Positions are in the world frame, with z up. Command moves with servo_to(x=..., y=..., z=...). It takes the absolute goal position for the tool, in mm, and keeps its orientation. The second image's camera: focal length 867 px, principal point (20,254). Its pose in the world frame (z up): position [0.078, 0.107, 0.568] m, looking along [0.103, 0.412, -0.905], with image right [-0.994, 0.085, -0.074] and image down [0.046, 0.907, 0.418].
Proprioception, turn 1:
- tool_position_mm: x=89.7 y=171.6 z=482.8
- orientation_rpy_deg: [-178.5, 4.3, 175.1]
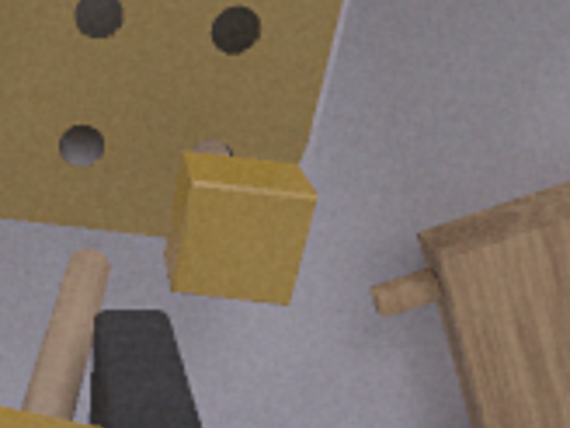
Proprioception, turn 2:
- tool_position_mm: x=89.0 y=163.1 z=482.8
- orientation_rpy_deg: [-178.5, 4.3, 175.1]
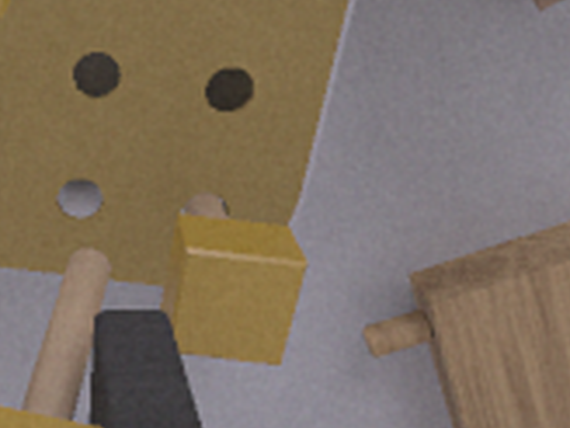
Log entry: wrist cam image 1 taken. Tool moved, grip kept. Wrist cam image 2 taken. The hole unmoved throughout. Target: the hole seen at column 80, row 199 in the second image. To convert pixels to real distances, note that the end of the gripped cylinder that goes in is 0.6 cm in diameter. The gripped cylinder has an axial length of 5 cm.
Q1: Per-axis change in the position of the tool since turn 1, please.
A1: x=-0.7 y=-8.5 z=0.0
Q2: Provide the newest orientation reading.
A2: [-178.5, 4.3, 175.1]
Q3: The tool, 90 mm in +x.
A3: servo_to(x=179.0, y=163.1, z=482.8)
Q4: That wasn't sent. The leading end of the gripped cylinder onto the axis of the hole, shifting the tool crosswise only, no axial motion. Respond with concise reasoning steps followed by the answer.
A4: Now at x=89.0 y=163.1 z=482.8
Move by x=1.5 y=-3.3 z=0.0
x: 89.0 + 1.5 = 90.5
y: 163.1 - 3.3 = 159.8
z: 482.8 + 0.0 = 482.8
Answer: servo_to(x=90.5, y=159.8, z=482.8)
